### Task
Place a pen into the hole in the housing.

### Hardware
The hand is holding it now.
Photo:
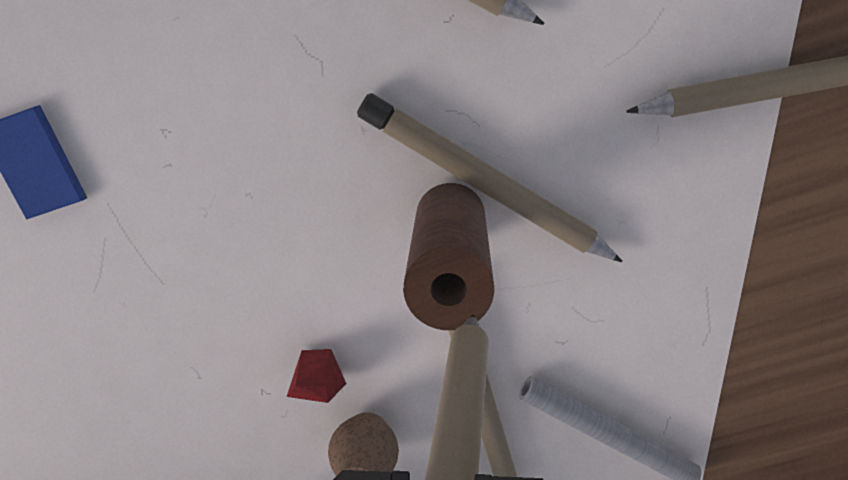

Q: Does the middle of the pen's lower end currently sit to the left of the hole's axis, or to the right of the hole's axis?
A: right

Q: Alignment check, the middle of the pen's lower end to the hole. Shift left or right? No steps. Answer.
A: left

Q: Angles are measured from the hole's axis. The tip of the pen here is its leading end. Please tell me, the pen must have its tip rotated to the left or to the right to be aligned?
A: To the left.

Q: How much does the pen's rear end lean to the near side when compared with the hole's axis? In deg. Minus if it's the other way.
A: 0

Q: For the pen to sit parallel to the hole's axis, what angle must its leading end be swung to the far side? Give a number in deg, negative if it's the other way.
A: 0

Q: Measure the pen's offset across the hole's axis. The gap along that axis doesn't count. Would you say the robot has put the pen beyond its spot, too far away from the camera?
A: Yes

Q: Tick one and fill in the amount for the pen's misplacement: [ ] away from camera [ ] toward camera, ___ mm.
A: Away from camera, 3.9 mm

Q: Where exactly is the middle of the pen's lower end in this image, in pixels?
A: (473,315)

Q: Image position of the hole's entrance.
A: (448,289)

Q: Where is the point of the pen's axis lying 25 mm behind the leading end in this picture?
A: (465,373)

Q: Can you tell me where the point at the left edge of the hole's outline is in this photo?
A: (430,289)

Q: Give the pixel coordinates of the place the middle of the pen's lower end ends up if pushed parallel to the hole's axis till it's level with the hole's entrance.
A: (472,305)
